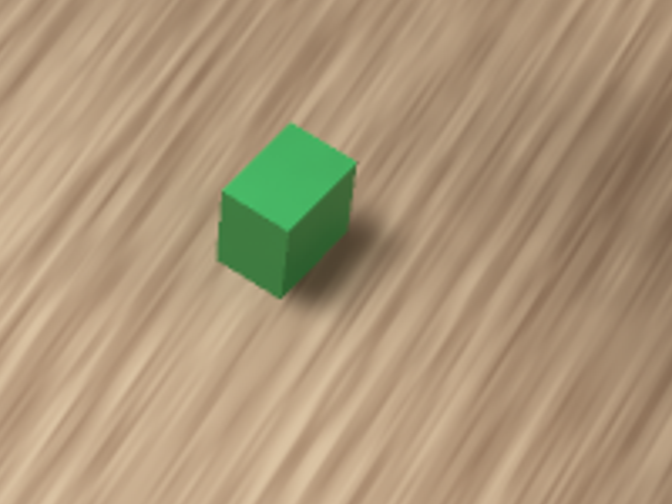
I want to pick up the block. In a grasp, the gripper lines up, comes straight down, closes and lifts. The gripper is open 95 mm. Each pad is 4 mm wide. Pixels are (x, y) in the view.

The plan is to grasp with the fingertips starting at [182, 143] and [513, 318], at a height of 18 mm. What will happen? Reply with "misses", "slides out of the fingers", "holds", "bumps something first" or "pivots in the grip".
holds
